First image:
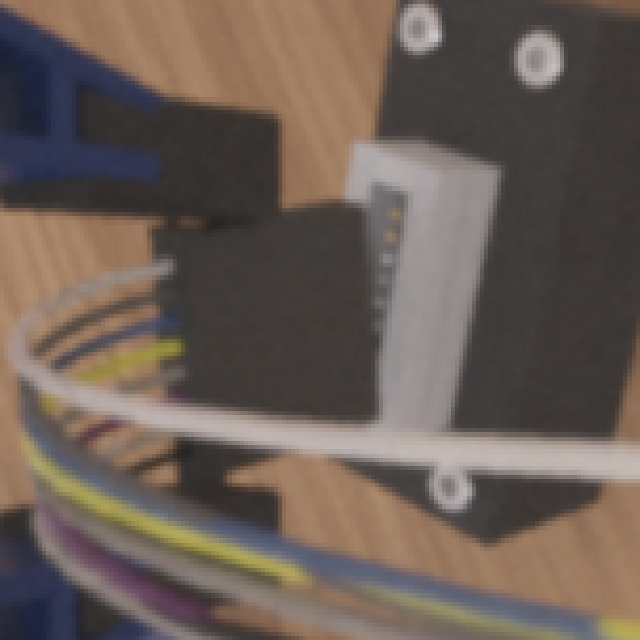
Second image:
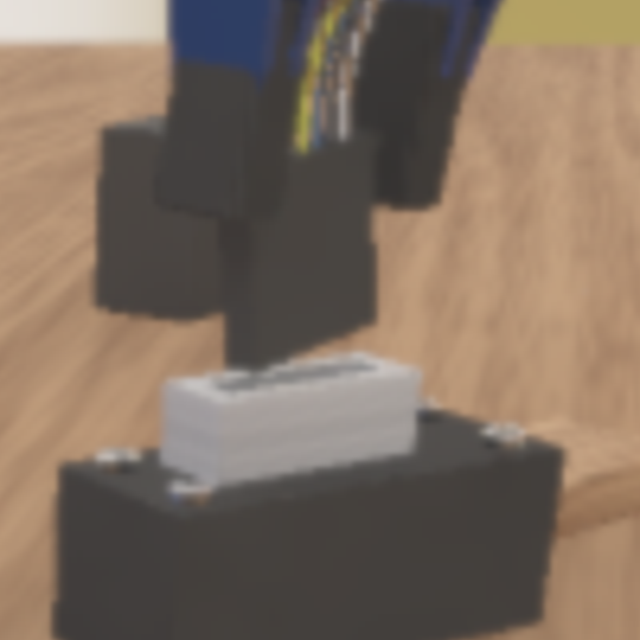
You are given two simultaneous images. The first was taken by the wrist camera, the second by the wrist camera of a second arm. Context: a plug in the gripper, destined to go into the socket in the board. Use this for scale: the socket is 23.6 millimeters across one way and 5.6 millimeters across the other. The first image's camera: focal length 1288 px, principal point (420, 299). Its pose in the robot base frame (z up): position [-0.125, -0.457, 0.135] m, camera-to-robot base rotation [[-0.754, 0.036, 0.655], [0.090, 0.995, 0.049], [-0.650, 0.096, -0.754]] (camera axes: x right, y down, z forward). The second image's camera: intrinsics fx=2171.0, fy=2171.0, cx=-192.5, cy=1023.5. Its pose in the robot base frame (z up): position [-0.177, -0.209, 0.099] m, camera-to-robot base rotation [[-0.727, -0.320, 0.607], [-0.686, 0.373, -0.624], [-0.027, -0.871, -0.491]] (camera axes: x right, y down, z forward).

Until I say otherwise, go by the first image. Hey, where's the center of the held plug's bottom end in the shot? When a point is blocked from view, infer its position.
(358, 309)

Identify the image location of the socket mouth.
(371, 293)

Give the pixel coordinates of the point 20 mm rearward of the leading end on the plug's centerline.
(204, 352)

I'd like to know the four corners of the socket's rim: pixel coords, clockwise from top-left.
(371, 179), (410, 193), (371, 404), (335, 385)

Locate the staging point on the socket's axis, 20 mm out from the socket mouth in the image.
(230, 312)

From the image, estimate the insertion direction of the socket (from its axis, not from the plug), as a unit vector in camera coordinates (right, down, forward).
[0.65, -0.10, 0.75]

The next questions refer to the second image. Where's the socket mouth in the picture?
(293, 376)

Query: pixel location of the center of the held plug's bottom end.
(302, 347)

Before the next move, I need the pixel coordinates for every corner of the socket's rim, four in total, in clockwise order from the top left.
(202, 383), (355, 360), (383, 368), (229, 393)

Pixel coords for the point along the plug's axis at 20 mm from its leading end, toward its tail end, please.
(296, 178)

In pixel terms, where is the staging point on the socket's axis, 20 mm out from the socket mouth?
(307, 207)

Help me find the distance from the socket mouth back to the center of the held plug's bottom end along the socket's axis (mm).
4.0 mm

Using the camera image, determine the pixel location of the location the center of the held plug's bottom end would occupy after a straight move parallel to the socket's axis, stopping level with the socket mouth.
(299, 380)

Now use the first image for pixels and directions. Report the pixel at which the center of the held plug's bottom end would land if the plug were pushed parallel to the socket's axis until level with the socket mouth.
(384, 305)

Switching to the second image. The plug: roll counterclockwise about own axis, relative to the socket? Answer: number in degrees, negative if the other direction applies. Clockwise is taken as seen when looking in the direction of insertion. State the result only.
+14.0

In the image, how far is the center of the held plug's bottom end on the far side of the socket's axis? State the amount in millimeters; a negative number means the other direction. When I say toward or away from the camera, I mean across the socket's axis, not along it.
-2.1

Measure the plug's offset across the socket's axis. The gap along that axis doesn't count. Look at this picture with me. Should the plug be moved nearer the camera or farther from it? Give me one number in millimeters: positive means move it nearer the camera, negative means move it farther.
-2.1 mm

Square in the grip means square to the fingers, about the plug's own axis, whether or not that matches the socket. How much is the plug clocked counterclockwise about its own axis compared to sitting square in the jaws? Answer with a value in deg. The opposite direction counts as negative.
-5.1

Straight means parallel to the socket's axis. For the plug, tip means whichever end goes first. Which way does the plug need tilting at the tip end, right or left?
Left

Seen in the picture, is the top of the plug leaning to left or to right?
left

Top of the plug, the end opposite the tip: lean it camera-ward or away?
Away

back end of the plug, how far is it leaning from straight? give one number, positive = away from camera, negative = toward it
-2.6°

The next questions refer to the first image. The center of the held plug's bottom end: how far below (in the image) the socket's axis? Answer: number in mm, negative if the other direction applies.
+1.5
